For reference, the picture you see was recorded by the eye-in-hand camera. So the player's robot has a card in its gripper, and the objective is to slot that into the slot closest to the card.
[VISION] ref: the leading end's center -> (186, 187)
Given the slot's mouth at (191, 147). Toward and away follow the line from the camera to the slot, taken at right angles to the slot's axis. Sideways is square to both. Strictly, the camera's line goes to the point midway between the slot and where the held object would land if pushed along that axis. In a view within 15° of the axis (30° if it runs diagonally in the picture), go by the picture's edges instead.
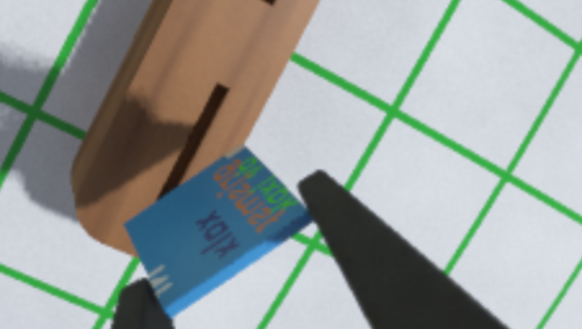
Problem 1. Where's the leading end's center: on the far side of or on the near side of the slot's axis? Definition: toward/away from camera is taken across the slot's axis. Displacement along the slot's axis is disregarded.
far side
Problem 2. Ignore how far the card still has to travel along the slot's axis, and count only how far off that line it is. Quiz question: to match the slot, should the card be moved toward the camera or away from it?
Toward it
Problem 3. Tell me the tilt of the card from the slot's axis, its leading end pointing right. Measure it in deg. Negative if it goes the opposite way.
-4
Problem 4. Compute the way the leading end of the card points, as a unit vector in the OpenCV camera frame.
[-0.18, -0.32, 0.93]
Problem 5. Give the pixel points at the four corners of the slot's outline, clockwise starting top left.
(217, 83), (229, 88), (166, 209), (154, 203)
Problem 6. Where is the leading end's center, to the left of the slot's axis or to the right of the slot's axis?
left
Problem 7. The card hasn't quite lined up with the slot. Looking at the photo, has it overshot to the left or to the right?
It has overshot to the left.
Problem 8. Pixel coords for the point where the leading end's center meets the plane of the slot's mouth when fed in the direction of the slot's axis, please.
(176, 168)
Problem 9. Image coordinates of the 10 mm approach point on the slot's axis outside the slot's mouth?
(201, 165)
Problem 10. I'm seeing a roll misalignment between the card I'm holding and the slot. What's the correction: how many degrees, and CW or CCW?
31° CCW
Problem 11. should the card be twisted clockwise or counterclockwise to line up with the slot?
counterclockwise
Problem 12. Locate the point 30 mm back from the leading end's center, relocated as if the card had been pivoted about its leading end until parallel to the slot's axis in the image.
(222, 262)
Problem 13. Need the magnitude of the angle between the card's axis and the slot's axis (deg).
4°
